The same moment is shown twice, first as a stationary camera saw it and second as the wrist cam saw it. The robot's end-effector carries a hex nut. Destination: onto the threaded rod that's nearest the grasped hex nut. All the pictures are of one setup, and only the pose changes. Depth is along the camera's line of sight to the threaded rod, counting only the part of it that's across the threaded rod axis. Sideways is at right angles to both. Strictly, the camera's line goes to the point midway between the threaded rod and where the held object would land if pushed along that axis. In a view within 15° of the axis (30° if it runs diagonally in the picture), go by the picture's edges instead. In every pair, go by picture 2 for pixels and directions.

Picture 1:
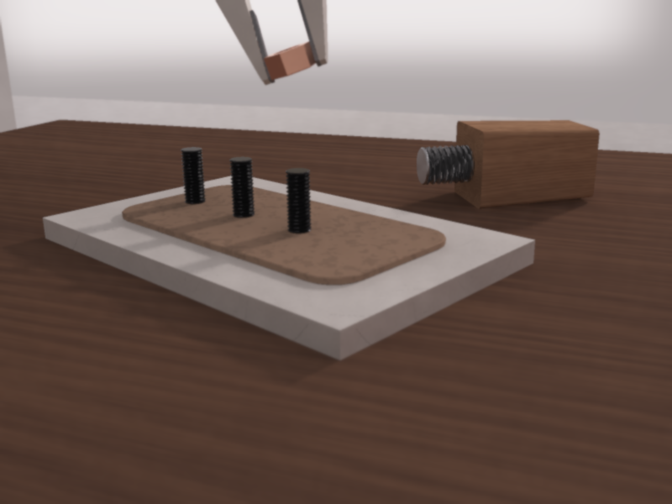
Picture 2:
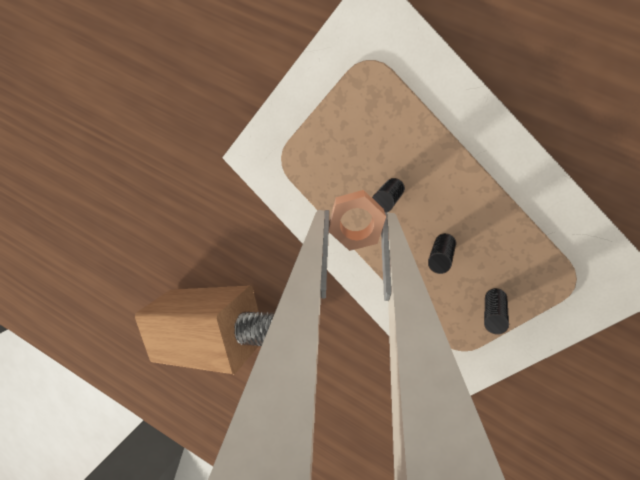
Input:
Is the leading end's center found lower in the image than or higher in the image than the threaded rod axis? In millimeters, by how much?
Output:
Higher, 5.0 mm
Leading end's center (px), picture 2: (355,216)

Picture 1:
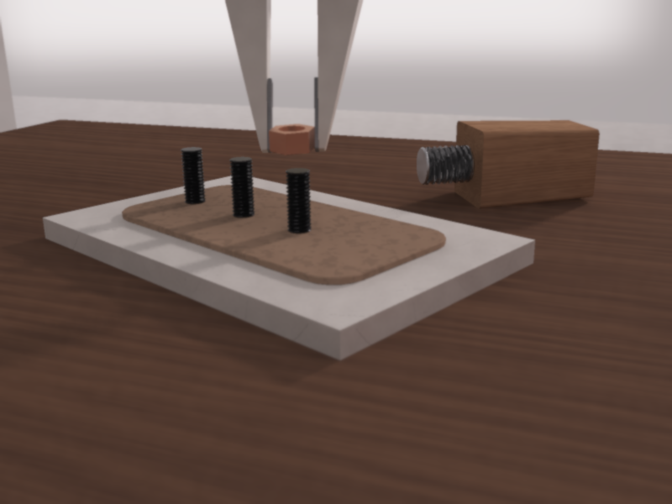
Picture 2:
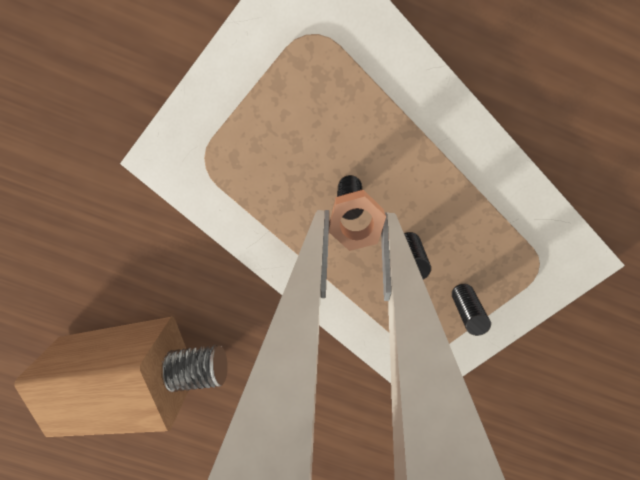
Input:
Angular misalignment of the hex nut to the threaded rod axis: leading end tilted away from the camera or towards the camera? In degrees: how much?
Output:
Away, 2.7°
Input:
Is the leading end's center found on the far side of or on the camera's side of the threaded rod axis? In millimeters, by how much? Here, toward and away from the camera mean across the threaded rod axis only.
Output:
Far side, 0.1 mm
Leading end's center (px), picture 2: (355,216)

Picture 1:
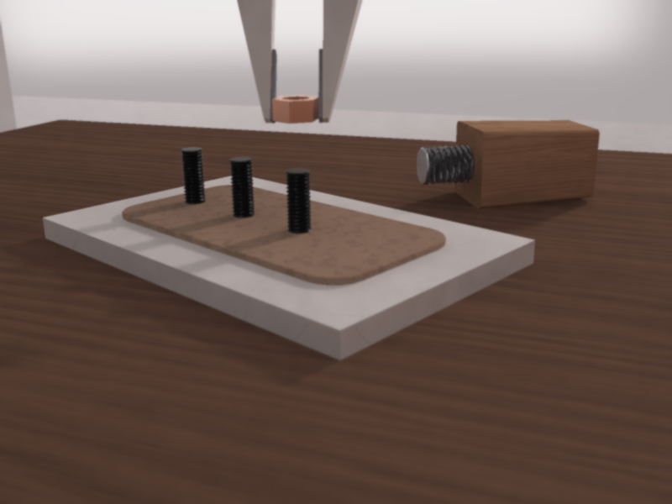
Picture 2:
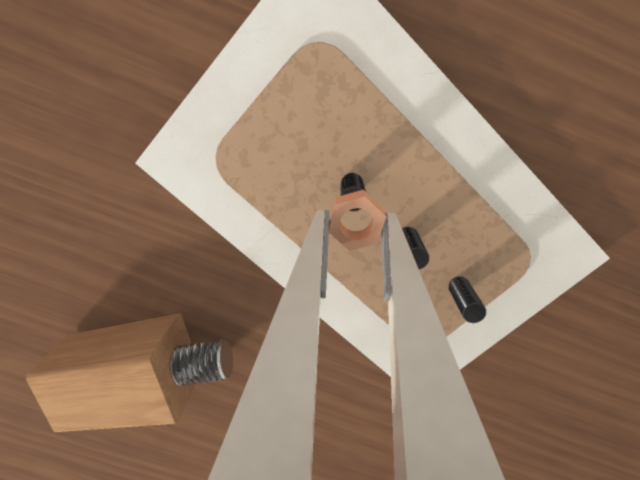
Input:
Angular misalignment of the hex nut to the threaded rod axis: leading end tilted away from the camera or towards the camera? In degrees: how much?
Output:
0.0°
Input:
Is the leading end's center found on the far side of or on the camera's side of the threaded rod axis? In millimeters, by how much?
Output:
0.0 mm
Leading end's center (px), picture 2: (355,216)

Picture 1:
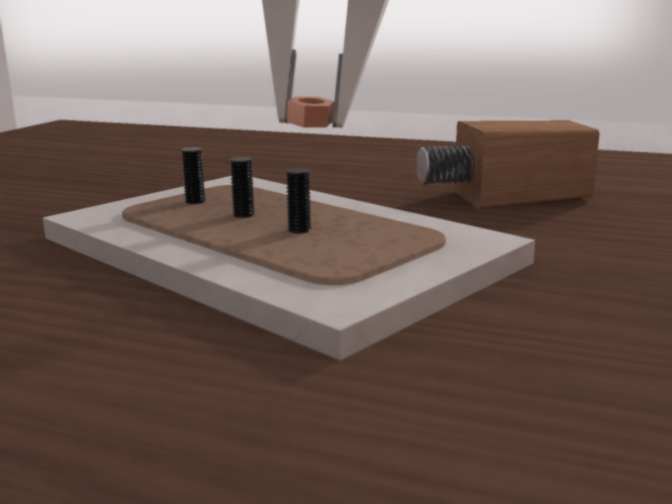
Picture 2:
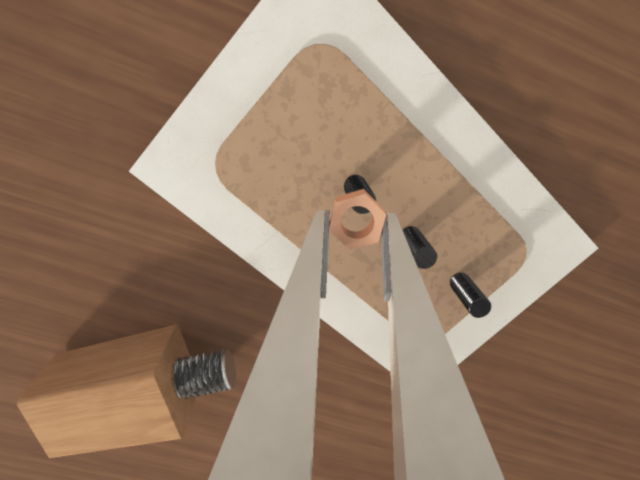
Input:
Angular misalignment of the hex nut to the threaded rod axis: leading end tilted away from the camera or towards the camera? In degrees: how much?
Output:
Away, 6.1°
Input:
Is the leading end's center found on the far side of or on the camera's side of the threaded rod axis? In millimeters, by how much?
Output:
Camera's side, 2.6 mm
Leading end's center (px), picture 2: (355,216)

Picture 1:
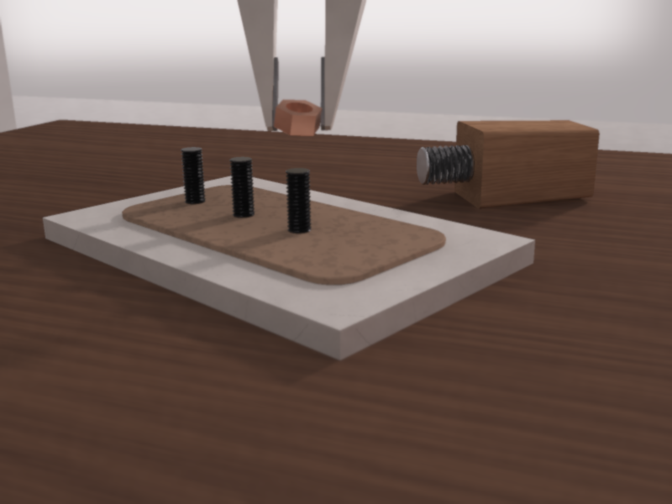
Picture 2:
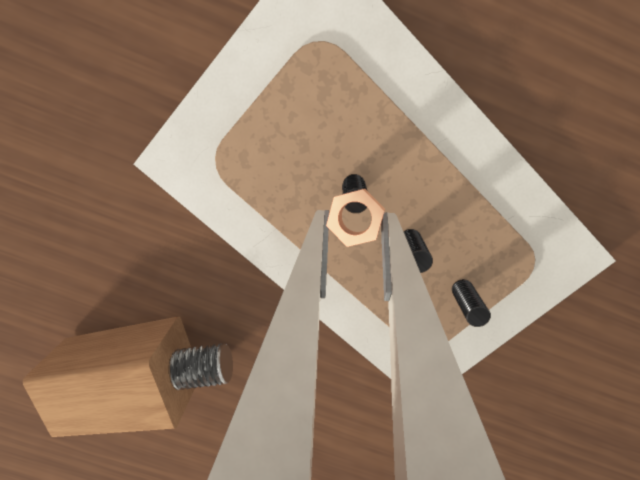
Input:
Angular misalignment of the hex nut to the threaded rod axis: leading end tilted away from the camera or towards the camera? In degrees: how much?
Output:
Away, 13.9°
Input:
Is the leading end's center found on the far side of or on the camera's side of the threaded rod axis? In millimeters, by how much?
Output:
Far side, 0.1 mm
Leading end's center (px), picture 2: (357,216)
